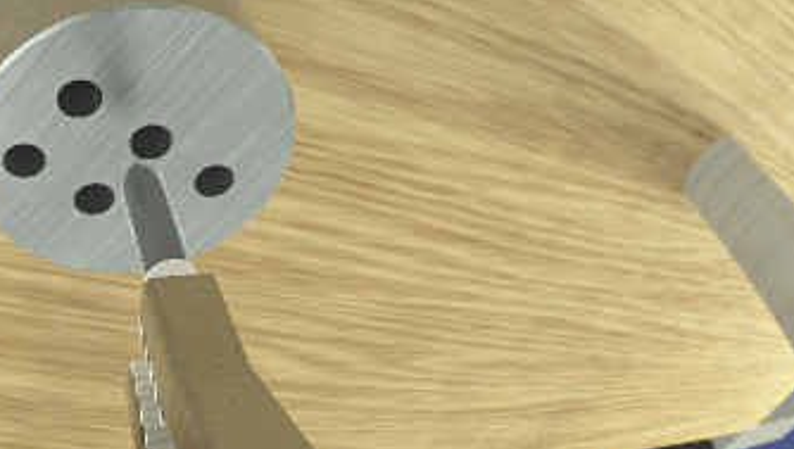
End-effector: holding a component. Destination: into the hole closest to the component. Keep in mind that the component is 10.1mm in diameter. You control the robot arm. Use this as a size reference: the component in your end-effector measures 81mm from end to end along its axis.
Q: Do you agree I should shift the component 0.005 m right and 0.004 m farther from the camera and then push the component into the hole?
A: No. Tilt the component's rear end 4° left and 3° farther from the camera, pivoting on its tip. Then make that move, and guide it straight in.
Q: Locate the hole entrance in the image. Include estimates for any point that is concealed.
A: (151, 142)
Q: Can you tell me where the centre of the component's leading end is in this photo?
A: (133, 160)
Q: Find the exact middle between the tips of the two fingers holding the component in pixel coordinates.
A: (168, 338)
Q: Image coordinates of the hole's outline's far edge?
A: (154, 158)
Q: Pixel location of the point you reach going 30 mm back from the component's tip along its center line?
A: (159, 243)
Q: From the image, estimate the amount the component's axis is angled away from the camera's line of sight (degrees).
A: 37°
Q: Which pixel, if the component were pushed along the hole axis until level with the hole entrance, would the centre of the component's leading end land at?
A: (128, 134)
